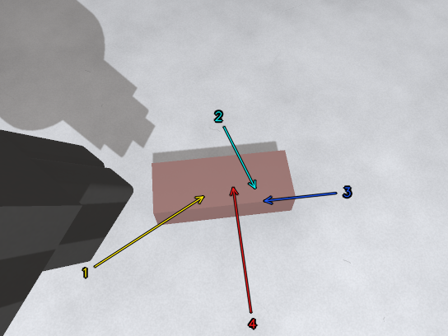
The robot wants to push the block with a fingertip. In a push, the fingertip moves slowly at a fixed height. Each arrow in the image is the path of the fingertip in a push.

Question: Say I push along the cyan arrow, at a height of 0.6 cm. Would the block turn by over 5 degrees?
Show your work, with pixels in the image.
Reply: The push goes from (224, 127) to (255, 187).
In the image, it goes mostly down.
The center of mass is at (222, 187).
The push's line passes right of the center of mass.
Pushing down, right of the center of mass, turns it clockwise.
Answer: Yes.
